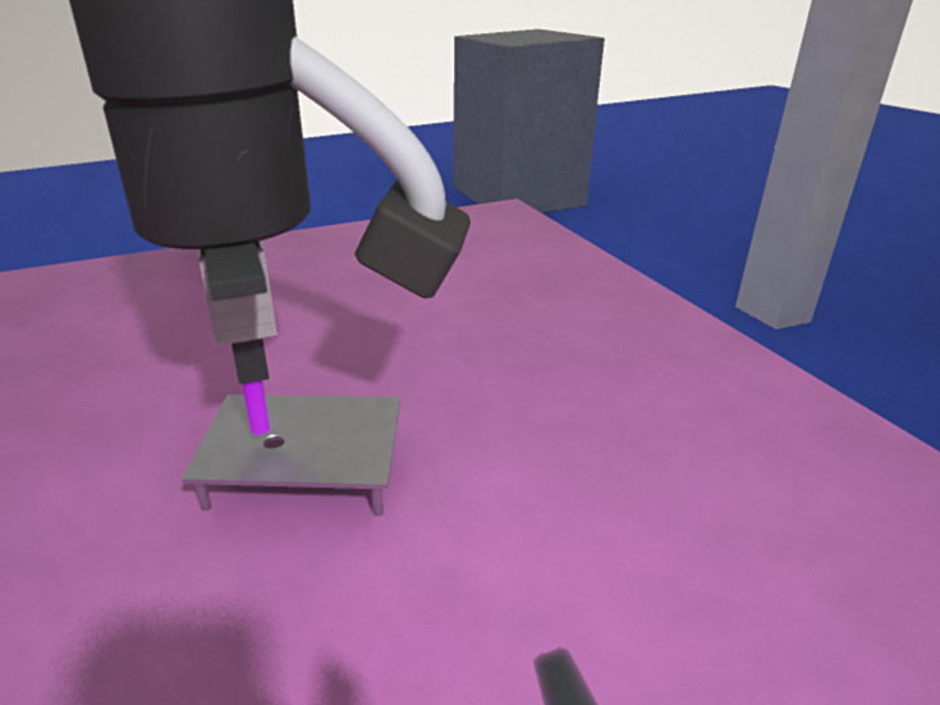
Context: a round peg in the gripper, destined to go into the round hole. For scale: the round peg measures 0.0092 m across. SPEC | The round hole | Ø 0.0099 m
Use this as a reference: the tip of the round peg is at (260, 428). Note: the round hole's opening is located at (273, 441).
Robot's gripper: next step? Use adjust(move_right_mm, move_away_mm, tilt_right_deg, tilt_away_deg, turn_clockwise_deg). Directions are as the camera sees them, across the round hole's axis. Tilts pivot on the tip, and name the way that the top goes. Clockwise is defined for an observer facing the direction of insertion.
adjust(5.0, 0.4, 0, 0, 0)
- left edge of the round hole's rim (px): (263, 443)
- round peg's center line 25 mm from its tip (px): (252, 382)
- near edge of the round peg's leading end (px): (261, 434)
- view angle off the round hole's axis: 55°
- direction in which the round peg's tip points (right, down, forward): [0.04, 0.84, 0.54]
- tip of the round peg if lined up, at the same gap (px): (271, 426)
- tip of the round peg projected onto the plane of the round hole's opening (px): (262, 443)
